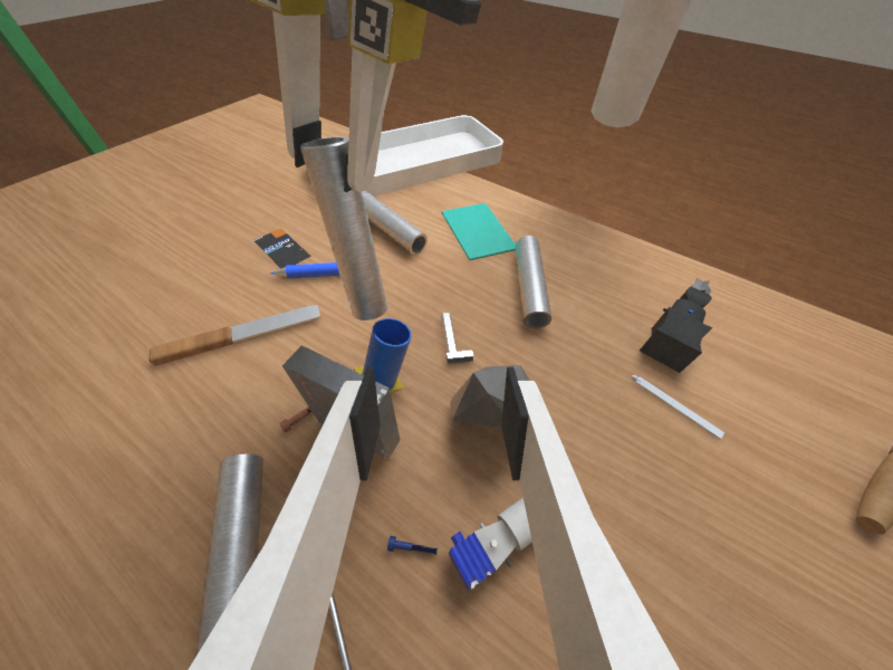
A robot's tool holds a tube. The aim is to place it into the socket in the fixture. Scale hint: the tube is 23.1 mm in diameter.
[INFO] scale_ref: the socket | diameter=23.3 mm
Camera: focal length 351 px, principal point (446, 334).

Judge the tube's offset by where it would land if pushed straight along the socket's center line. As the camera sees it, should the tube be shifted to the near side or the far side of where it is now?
the near side

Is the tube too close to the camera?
No.

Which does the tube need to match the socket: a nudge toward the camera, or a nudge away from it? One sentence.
It needs a nudge toward the camera.

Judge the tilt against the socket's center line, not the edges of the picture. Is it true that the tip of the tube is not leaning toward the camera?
No

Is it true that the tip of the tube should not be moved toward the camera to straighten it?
Yes

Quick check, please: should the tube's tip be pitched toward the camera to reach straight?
No

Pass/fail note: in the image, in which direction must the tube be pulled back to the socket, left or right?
Right

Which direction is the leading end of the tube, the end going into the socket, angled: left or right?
right

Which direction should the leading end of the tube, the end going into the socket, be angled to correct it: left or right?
left

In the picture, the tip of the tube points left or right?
right
